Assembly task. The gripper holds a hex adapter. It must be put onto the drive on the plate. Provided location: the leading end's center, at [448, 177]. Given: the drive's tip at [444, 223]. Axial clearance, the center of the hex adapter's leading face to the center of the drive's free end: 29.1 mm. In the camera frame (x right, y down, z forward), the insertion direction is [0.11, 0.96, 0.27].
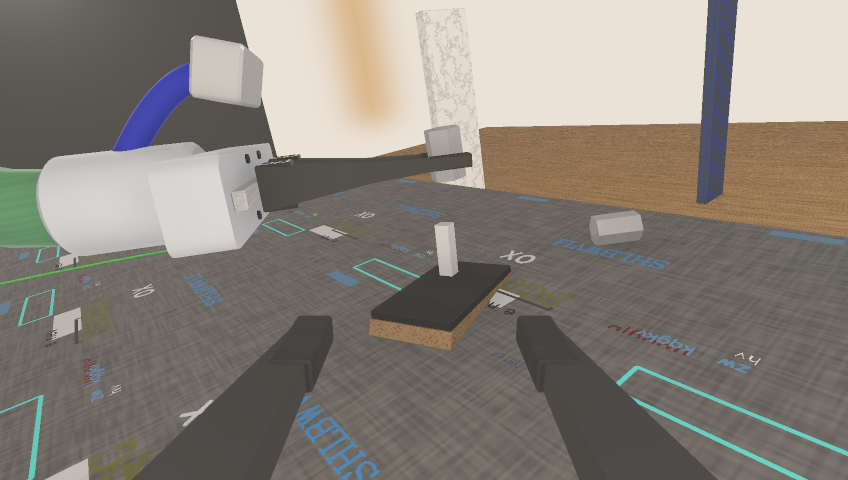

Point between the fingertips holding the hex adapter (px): [463, 157]
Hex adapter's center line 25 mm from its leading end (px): [442, 136]
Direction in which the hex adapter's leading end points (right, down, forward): [0.17, 0.93, 0.34]
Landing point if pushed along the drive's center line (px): [453, 224]
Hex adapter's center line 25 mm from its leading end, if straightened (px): [445, 136]
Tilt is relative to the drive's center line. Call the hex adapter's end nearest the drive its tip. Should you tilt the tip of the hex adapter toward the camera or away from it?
toward
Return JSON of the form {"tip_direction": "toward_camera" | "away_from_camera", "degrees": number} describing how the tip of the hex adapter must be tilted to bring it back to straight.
{"tip_direction": "toward_camera", "degrees": 4.3}
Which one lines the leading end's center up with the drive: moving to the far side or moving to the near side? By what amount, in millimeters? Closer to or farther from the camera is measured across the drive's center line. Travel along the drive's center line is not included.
Can't tell exactly from this view: somewhere between 1 mm to the near side and 11 mm to the far side. I'd look again from closer, or from another side.
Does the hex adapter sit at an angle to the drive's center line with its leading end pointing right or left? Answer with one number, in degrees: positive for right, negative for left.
+3.5
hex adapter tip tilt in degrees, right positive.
3.5
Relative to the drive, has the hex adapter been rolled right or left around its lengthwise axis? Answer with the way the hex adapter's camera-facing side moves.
Right
